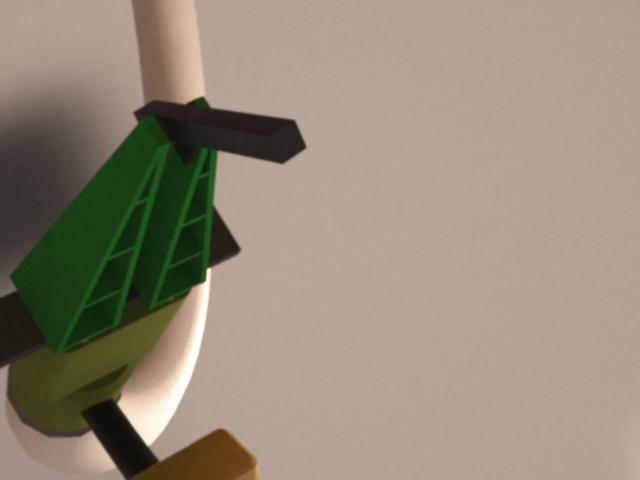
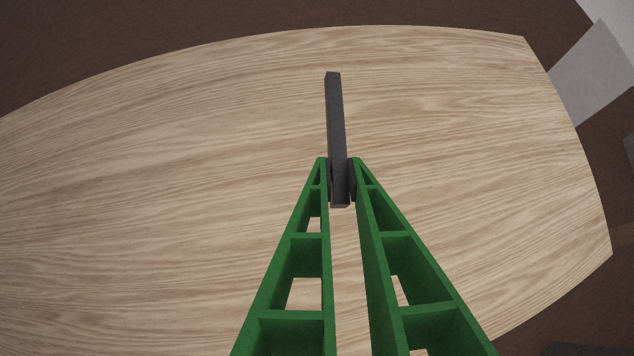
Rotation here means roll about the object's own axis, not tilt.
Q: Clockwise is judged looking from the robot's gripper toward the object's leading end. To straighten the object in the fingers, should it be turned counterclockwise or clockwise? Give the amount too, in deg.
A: 11° counterclockwise
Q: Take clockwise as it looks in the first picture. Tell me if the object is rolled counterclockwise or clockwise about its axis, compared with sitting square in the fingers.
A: counterclockwise
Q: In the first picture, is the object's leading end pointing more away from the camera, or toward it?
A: toward
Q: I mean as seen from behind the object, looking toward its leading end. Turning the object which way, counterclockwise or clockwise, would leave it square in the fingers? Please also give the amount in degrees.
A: 11° counterclockwise
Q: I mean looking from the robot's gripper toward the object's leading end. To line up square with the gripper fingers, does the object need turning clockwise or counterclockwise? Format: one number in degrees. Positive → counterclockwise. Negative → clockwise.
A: 11
